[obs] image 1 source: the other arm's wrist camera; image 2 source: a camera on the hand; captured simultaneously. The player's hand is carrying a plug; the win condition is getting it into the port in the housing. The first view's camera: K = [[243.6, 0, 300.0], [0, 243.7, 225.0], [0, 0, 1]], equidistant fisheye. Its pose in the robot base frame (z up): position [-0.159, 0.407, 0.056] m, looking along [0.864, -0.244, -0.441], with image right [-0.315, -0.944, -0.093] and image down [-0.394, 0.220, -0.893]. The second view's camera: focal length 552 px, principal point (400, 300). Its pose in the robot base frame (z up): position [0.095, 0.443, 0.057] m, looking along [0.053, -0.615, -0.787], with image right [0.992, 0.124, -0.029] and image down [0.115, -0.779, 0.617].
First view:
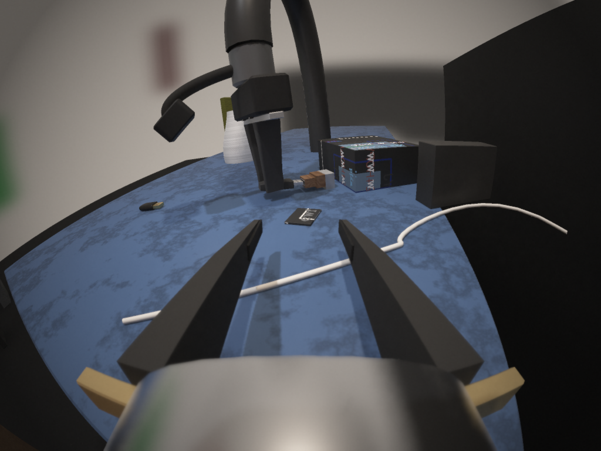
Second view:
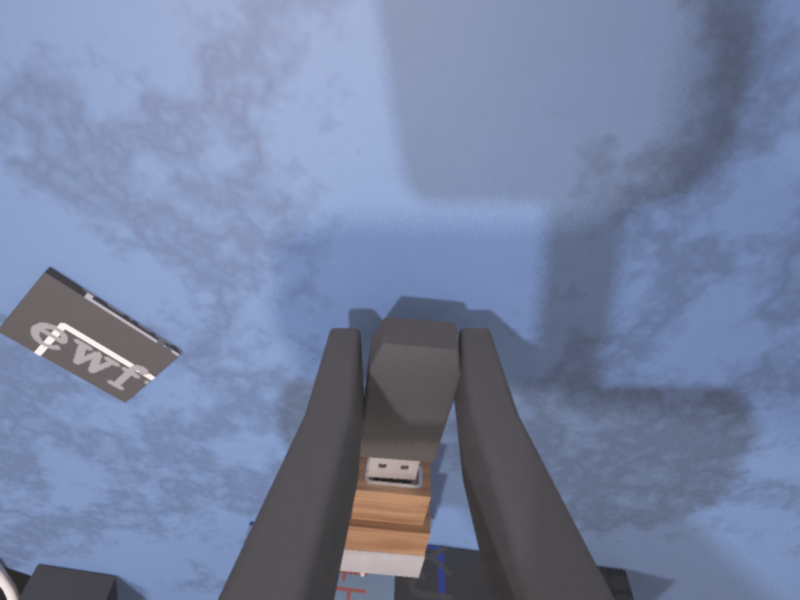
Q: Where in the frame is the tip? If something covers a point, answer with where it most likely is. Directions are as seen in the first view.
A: (301, 182)

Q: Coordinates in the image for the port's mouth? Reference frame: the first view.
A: (302, 181)

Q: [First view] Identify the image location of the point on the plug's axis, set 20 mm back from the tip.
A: (285, 183)

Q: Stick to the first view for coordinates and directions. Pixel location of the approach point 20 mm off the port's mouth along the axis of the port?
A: (286, 185)

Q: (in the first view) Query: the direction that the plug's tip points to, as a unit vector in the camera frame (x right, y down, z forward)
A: [0.95, -0.14, 0.29]

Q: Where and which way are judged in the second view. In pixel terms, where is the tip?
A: (391, 470)

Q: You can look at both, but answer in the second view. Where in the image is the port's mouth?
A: (393, 474)

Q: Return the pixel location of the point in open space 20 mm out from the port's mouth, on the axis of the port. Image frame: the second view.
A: (404, 422)

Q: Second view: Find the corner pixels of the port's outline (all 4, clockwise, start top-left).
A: (369, 462), (419, 467), (419, 485), (368, 480)

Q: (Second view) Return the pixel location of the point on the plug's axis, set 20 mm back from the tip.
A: (400, 424)

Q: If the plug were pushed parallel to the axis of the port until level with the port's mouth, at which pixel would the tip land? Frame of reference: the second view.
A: (390, 473)

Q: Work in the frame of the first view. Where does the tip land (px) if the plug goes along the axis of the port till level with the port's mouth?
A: (302, 182)

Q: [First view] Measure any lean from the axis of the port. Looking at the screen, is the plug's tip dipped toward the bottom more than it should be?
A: Yes

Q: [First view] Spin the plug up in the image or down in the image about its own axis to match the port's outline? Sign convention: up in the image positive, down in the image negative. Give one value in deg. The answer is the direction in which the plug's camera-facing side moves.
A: -1.6

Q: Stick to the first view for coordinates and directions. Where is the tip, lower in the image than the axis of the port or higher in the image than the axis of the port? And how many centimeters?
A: Lower, 0.02 cm

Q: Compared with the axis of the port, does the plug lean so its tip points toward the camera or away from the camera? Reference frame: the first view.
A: Away

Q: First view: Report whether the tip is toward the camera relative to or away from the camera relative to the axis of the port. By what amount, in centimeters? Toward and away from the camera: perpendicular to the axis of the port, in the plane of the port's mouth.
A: Toward, 0.08 cm
